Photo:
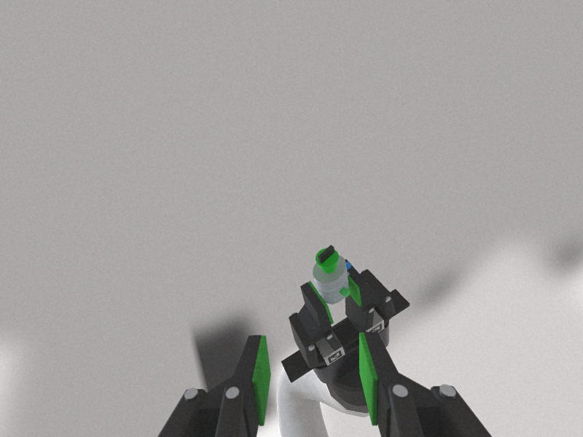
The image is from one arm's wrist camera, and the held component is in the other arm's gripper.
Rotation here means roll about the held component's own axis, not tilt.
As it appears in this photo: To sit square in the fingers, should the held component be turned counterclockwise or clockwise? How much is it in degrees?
13.6° clockwise

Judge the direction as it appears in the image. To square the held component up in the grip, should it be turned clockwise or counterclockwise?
Clockwise

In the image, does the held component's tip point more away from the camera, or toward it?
Toward

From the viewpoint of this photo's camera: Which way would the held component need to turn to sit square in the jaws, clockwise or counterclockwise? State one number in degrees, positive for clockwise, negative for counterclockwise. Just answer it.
13.6

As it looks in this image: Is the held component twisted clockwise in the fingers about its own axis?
No
